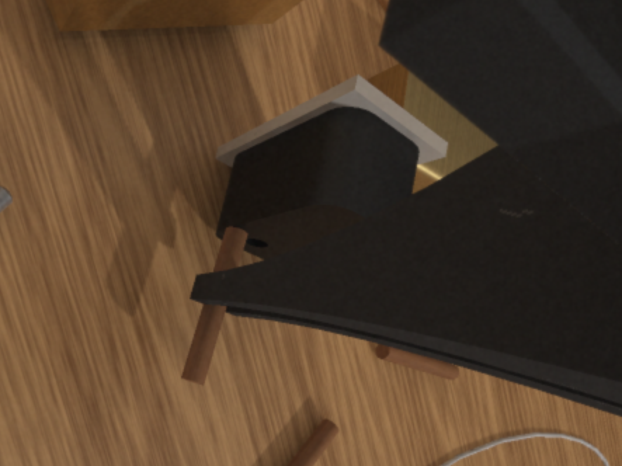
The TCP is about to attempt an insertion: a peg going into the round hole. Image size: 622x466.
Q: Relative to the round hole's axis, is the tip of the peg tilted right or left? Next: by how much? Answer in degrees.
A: Right, 3 deg
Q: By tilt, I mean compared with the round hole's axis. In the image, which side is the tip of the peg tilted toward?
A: Right
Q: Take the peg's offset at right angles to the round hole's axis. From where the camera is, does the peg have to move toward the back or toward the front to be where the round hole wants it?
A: back
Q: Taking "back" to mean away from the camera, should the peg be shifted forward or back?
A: back
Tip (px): (236, 231)
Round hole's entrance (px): (256, 243)
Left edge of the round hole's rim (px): (245, 240)
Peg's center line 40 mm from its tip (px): (198, 361)
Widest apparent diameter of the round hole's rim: 24 px
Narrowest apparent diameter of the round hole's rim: 8 px
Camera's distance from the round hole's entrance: 16.0 cm
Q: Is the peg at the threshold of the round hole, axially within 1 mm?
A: Yes
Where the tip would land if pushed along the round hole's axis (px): (236, 230)
